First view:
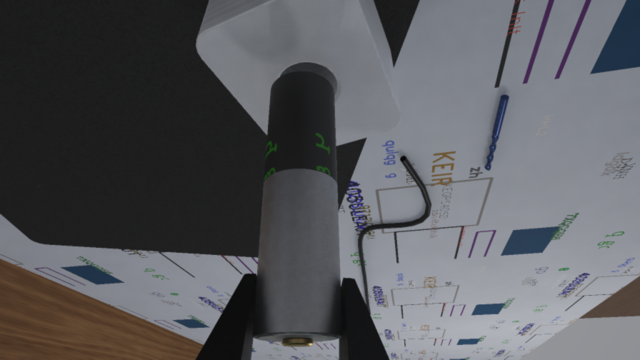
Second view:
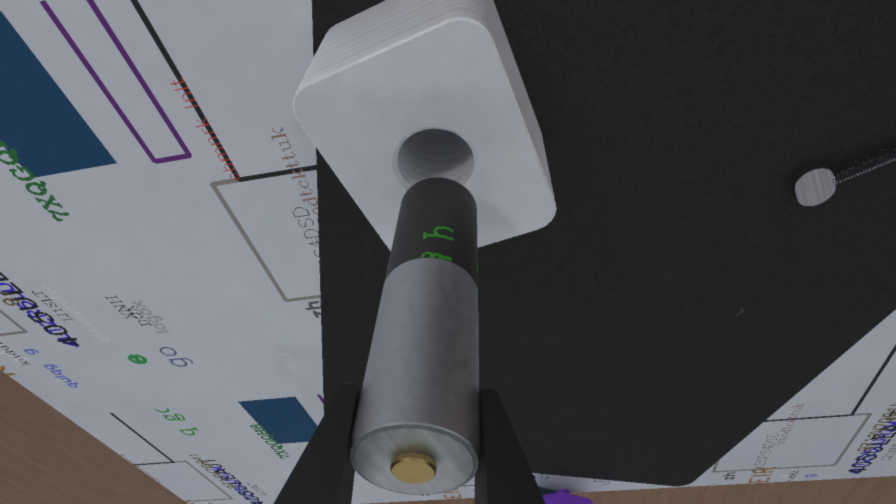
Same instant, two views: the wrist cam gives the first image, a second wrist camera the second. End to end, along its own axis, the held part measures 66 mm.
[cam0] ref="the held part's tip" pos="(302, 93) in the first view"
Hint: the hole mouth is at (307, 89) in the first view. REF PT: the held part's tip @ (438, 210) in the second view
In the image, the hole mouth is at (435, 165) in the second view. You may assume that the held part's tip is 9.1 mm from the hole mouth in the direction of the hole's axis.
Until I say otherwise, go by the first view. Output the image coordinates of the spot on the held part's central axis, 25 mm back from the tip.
(301, 168)

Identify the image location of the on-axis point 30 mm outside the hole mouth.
(305, 165)

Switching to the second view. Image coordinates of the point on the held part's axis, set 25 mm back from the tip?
(432, 277)

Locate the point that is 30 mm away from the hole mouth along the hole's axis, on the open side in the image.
(428, 250)

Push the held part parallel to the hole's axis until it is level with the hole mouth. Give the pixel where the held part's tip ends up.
(440, 187)

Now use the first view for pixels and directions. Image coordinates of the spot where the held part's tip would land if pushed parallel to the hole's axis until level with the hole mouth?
(303, 72)

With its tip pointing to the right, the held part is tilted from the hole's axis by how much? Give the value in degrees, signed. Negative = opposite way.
-1

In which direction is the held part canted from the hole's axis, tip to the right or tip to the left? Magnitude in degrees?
1 deg left

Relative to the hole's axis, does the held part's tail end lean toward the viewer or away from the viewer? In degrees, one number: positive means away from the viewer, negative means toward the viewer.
+6

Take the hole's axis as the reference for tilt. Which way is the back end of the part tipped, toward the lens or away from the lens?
Away from the lens

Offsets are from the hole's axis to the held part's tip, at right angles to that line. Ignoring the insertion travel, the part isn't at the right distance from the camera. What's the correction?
Move it farther from the camera.

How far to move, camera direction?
6.5 mm away from the camera.

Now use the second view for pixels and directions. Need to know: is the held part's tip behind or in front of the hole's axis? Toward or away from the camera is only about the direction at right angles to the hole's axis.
behind
